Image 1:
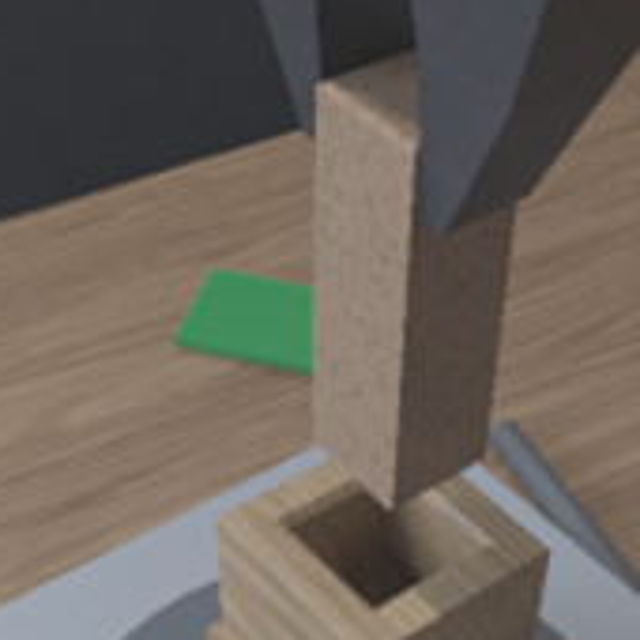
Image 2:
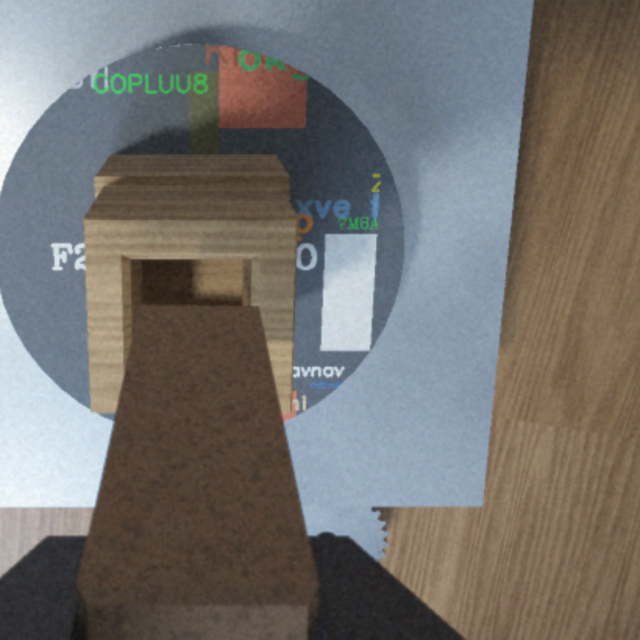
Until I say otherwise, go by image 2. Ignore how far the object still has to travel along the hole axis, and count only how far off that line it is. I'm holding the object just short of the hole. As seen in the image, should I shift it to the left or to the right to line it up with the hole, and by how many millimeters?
To the left, 1 mm
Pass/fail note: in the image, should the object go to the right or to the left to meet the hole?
To the left
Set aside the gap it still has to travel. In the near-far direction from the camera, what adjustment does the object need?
Move it farther from the camera.
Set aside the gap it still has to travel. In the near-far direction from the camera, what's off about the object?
It's too near the camera.
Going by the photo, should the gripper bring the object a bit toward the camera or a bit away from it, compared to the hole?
A bit away from the camera, 1 mm.
